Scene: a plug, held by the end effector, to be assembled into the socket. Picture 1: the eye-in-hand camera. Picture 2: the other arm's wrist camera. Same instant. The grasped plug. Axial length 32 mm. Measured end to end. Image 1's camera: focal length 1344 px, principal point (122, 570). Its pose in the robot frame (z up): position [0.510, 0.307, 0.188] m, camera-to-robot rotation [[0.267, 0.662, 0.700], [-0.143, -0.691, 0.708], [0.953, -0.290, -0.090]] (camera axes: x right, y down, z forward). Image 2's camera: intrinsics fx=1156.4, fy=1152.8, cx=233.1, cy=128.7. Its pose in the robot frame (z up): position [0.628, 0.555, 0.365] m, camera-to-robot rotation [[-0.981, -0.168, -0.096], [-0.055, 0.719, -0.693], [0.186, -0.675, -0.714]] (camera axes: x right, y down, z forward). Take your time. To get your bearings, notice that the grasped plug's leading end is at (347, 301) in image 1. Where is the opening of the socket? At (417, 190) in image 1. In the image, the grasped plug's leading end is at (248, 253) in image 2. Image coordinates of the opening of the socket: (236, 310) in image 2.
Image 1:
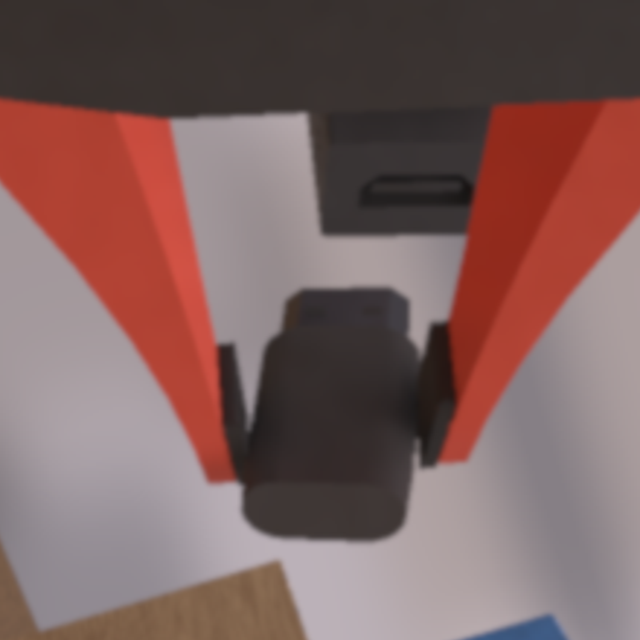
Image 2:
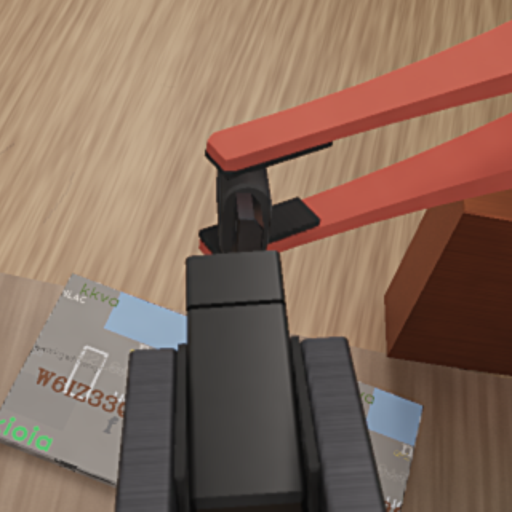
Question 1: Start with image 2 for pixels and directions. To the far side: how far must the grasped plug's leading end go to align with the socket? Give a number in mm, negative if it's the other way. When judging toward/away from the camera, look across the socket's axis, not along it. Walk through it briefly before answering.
Image 2: tip at (248, 253), socket at (236, 310)
Image 1: tip at (347, 301), socket at (417, 190)
Let g be the gap along the axis, d the offset away from image 2's camera, and s the offset to the right in image 2
s ≈ 2.7 mm
In image 2 it looks 9.7 mm out along the axis: 0.71 g - 0.71 d + 0.01 s = 9.7
In image 1 it looks -9.8 mm across the axis (right is positive): -0.95 d + 0.3 s = -9.8
Solving: g = 24.8 mm, d = 11.2 mm
Answer: -11.2

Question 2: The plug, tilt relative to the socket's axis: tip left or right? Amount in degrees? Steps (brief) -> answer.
Tip at (248, 253)
20 mm back along its center line: (242, 195)
If it were straight, that would be at (242, 181)
The difference has a component of 1.6 px left
At about 5.32 px/mm, that's 1.6 / 5.32 = 0.3 mm
Its back end leans asin(0.3 / 20) = 1° that way, so its tip points right
Answer: Right, 1°

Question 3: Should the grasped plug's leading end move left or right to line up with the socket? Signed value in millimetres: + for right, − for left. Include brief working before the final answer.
Tip at (248, 253), socket at (236, 310)
Gap along the axis ≈ 24.7 mm
Pushed straight in, it lands at (257, 359)
Its miss has a component of 17.5 px right
Scale that way ≈ 6.53 px/mm
Offset = 17.5 / 6.53 = 2.7 mm
Answer: -2.7

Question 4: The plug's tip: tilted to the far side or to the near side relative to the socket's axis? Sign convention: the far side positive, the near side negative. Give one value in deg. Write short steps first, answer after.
Tip at (248, 253)
20 mm back along its center line: (242, 195)
If it were straight, that would be at (242, 181)
The difference has a component of 12.9 px to the far side
At about 4.12 px/mm, that's 12.9 / 4.12 = 3.1 mm
Its back end leans asin(3.1 / 20) = 9° that way, so its tip points to the near side
Answer: -9

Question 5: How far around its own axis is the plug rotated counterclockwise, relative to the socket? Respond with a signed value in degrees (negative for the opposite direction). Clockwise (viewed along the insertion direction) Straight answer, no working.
+7

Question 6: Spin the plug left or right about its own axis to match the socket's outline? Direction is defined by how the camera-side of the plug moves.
Left
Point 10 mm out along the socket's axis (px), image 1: (426, 240)
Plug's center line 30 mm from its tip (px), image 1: (324, 498)
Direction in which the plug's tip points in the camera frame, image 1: [0.18, -0.77, 0.61]
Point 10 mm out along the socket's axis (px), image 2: (233, 265)
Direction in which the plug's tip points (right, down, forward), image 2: [0.05, 0.45, -0.89]
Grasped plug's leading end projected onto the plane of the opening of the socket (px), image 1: (330, 172)
